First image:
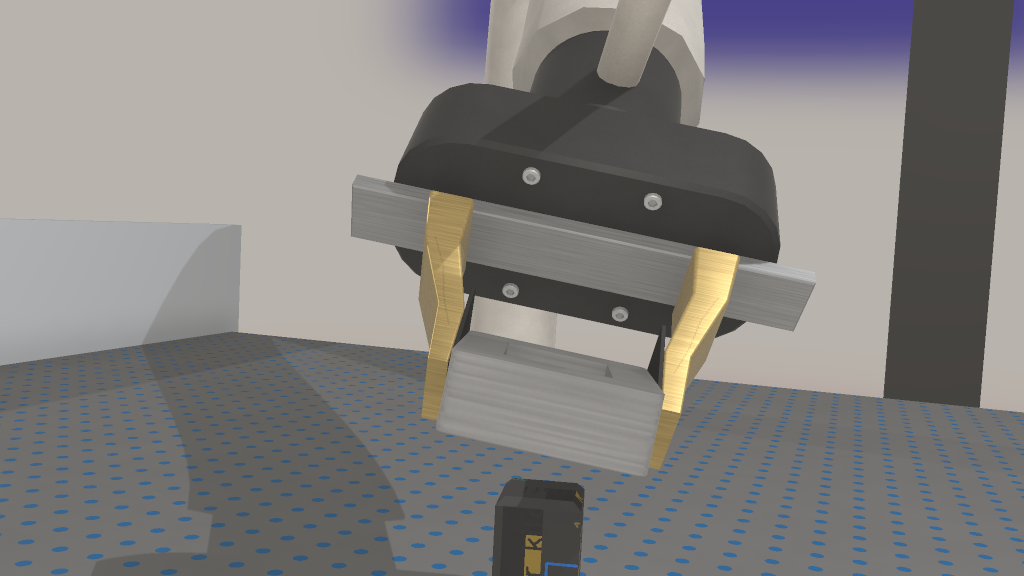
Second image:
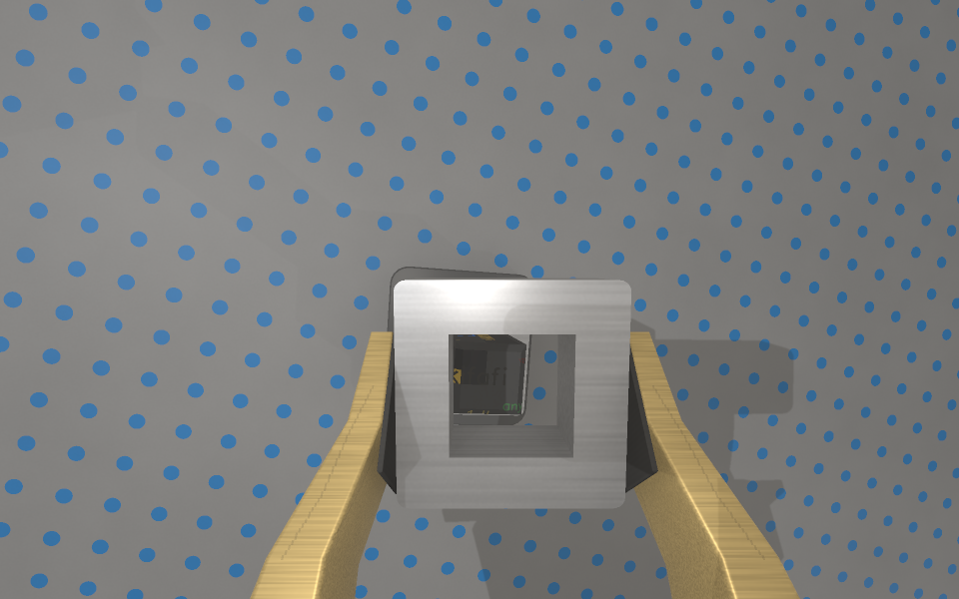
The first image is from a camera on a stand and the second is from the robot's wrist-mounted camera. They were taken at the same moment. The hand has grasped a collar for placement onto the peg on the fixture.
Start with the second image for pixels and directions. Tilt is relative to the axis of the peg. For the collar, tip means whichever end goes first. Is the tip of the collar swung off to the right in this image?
Yes.

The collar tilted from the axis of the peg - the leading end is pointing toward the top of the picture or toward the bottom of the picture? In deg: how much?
Up, 1 degree

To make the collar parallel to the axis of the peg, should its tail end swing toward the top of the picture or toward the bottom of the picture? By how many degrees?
Up, 1 degree

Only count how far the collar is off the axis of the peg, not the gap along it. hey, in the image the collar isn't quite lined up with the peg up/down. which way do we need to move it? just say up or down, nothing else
down

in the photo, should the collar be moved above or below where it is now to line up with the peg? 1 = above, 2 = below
2

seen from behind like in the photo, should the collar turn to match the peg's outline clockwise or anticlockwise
clockwise

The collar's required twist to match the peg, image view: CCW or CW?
CW
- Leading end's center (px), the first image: (542,433)
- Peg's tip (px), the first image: (542,489)
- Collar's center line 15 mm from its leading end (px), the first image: (555,373)
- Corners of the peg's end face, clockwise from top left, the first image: (513,477), (577,483), (573,501), (504,495)
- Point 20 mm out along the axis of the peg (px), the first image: (546,410)
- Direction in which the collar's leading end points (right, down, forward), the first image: [-0.21, 0.98, 0.05]
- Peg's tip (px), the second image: (490,380)
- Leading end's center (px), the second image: (505,374)
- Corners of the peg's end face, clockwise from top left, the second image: (463,349), (521,352), (516,409), (459,408)
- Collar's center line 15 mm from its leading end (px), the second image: (510,391)
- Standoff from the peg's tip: 15.3 mm
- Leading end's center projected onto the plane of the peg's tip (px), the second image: (493,362)
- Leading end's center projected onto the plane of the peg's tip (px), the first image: (538,494)

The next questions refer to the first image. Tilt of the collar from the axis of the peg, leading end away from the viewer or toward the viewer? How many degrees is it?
Toward, 1 degree
